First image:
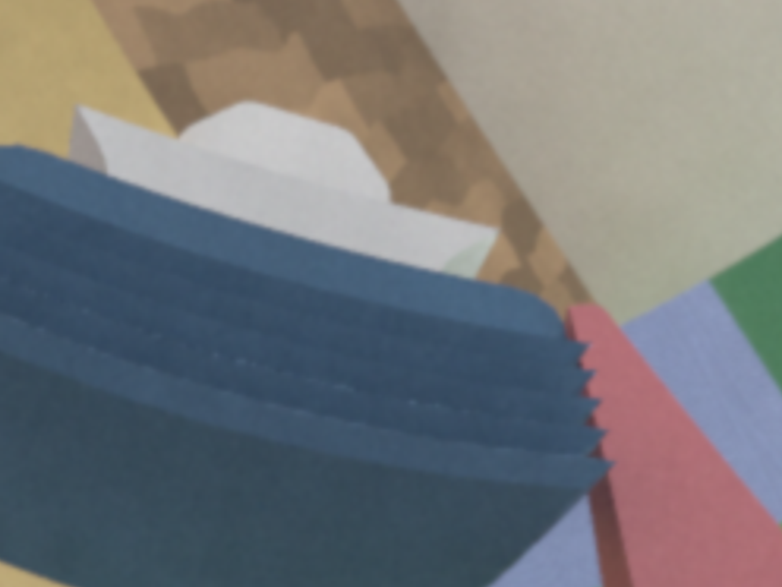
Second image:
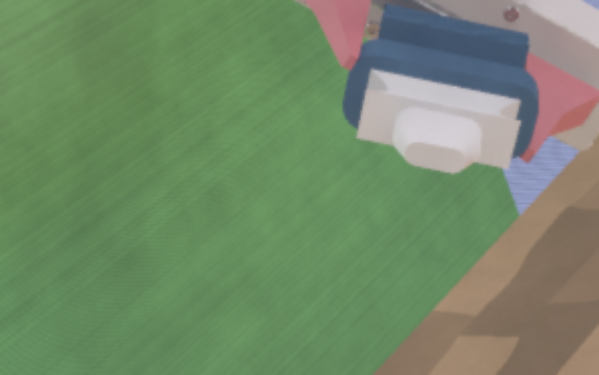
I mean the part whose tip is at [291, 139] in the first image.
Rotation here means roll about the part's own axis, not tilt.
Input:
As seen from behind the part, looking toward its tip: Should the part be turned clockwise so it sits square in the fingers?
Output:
no
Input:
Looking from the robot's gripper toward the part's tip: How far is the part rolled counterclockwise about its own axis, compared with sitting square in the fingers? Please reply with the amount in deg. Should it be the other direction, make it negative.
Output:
-18
